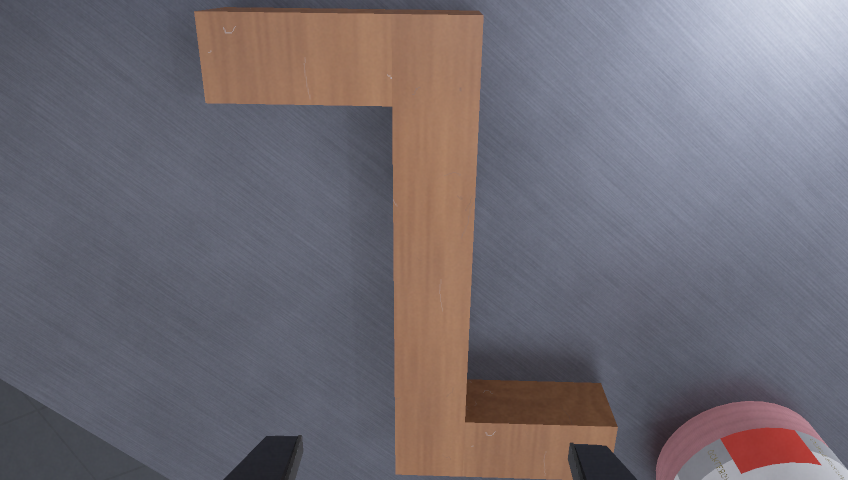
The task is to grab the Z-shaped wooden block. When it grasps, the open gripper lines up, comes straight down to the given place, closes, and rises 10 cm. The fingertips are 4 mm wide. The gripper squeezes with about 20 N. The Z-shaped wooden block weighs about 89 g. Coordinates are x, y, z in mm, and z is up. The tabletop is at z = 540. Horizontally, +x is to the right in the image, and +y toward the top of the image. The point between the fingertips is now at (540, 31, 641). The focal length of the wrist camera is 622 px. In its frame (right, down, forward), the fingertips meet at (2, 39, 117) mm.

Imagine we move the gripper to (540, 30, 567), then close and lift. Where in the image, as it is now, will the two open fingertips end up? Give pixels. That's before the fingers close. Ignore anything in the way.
(356, 274) and (523, 278)

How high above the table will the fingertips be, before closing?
27 mm

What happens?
The fingers miss it, and close on air.

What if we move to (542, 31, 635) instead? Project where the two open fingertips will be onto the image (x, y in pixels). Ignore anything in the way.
(320, 421) and (573, 428)

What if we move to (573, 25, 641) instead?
(478, 471) and (742, 479)

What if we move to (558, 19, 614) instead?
(408, 404) and (621, 409)

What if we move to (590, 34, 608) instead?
(545, 338) and (760, 343)
